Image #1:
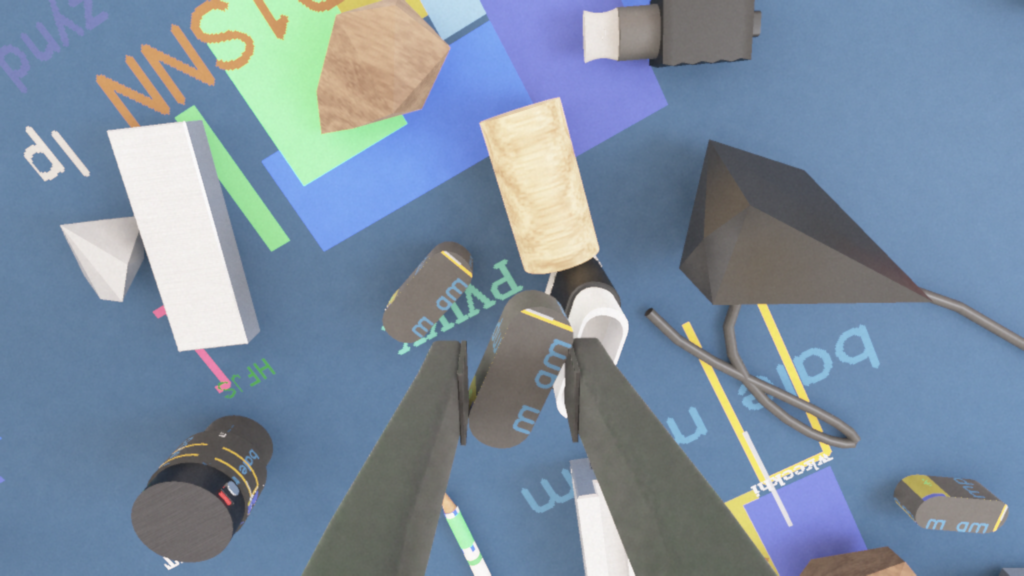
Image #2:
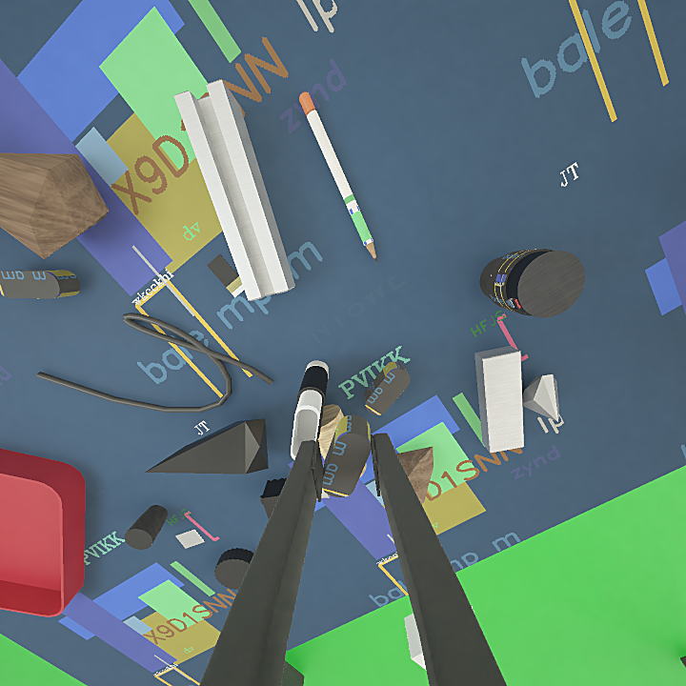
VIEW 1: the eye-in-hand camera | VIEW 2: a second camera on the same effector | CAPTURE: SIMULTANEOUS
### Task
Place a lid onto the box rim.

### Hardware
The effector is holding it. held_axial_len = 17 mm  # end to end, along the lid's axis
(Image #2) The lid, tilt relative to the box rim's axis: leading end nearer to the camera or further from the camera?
Nearer

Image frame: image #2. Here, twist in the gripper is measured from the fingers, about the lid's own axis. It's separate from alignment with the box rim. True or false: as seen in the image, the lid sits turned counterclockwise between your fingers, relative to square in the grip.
False

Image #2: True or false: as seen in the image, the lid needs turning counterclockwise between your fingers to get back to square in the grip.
True

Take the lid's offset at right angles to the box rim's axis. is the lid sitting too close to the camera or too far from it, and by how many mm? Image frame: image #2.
too far from the camera, 1.0 mm

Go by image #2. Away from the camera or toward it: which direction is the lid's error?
Away from the camera.

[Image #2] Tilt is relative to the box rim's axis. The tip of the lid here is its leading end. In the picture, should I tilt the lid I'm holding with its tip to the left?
Yes

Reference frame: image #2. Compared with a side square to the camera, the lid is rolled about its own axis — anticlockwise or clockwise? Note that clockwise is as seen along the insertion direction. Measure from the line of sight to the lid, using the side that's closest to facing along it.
Clockwise

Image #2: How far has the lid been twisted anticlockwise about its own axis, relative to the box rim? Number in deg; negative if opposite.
-9

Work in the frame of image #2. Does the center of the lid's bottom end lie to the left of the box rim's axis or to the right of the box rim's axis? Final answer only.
Right

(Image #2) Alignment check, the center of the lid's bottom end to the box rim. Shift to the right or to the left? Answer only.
Left
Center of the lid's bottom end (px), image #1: (515, 357)
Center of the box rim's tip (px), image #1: (591, 366)
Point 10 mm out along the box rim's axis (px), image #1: (596, 380)
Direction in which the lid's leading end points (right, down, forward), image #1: [-0.08, -0.29, 0.96]
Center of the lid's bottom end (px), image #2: (346, 446)
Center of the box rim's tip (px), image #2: (304, 434)
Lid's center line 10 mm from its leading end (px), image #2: (345, 457)
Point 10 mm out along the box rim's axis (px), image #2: (302, 445)
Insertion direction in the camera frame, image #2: [0.00, -0.29, 0.96]
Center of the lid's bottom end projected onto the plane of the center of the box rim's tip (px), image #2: (346, 439)
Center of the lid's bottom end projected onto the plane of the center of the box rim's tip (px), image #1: (514, 349)

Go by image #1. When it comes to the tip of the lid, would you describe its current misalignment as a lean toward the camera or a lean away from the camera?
Away

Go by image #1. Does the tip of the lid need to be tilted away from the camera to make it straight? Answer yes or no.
no

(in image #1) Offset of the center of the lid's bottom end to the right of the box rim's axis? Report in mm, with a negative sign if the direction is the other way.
-23.7
